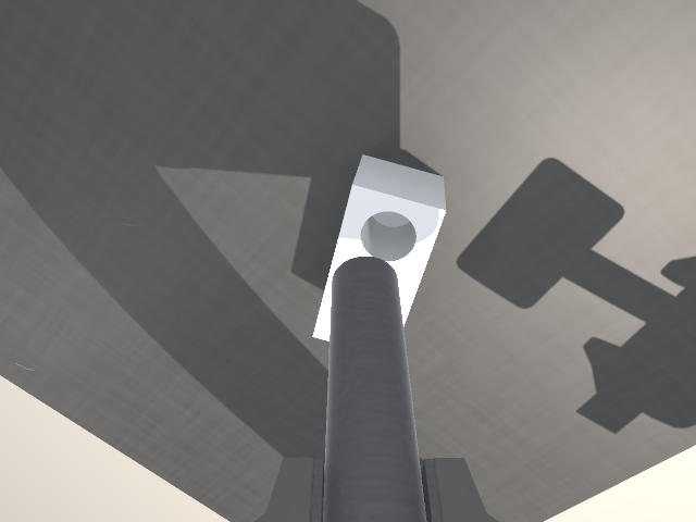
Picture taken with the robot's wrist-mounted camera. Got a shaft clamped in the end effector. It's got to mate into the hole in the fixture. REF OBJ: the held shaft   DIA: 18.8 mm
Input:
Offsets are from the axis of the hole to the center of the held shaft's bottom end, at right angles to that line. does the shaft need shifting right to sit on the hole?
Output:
yes
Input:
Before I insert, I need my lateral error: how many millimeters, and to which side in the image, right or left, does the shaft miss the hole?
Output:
5 mm, left
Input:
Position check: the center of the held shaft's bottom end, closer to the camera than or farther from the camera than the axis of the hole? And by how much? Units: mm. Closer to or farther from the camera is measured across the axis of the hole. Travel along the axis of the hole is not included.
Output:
Closer, 2 mm
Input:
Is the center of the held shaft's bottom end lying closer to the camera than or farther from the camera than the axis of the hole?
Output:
Closer
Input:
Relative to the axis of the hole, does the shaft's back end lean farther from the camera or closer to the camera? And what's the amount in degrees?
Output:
Farther, 7°
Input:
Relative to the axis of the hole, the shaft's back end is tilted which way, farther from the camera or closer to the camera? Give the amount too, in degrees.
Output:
Farther, 7°
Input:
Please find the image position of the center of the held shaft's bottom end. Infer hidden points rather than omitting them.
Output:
(364, 278)
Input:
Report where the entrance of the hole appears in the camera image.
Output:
(388, 237)
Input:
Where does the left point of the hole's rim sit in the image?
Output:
(361, 232)
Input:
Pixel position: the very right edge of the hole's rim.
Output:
(415, 241)
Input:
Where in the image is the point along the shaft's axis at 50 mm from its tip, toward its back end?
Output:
(370, 425)
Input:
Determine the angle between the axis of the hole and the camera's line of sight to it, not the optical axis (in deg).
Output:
26°
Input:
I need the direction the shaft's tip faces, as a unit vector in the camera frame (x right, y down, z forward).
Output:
[0.00, -0.60, 0.80]
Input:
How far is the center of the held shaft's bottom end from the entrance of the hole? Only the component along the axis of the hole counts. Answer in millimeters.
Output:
33 mm
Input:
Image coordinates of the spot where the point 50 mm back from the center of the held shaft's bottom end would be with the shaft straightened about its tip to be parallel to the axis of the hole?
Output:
(339, 400)
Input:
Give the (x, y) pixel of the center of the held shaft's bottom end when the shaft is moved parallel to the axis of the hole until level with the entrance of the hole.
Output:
(374, 229)
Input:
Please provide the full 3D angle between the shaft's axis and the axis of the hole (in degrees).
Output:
11°
